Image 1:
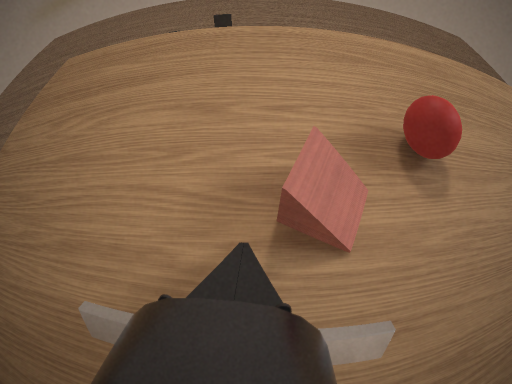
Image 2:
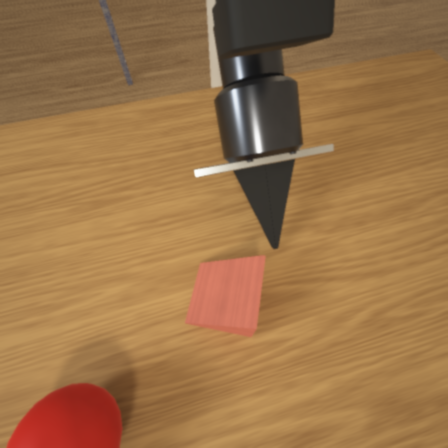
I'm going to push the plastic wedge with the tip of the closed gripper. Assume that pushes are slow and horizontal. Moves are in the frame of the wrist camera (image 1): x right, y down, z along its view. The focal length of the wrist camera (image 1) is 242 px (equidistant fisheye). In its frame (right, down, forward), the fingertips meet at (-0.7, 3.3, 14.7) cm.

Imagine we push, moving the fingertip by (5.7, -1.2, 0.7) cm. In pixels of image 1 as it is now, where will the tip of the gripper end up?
(331, 223)

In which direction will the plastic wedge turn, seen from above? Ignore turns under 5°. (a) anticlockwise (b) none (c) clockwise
a
